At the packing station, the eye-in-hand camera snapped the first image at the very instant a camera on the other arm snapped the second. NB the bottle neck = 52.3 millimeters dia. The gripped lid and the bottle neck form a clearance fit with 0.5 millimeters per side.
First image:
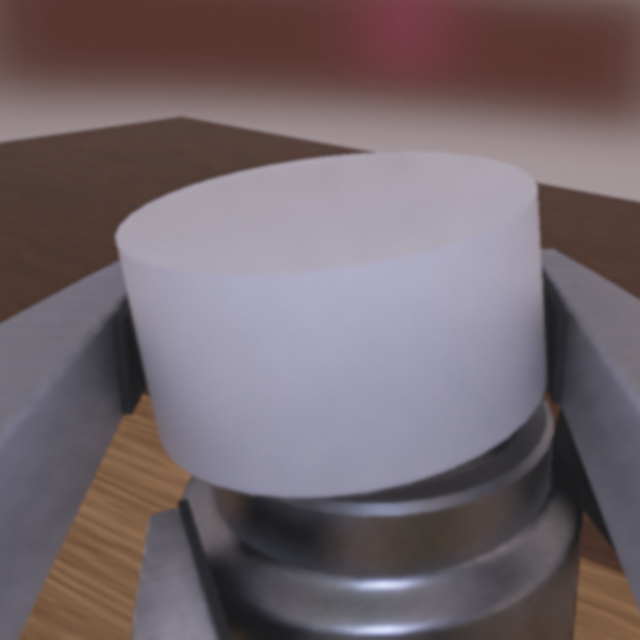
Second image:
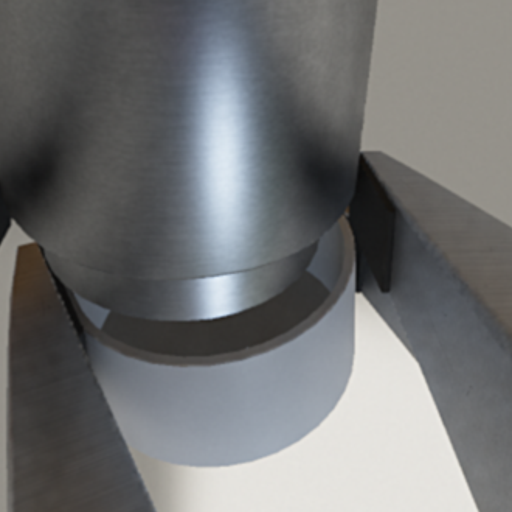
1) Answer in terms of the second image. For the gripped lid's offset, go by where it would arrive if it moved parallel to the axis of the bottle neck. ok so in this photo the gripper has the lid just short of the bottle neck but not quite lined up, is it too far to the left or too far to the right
too far to the right

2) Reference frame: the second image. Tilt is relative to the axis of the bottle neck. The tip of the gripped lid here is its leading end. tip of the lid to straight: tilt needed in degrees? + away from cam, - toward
+2°

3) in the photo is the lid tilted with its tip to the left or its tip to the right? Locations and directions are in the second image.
left

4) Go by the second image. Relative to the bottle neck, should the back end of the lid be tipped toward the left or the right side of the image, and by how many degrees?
Toward the left side, 6 degrees

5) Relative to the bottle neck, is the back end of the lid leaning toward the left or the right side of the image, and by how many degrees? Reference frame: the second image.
Toward the right side, 6 degrees
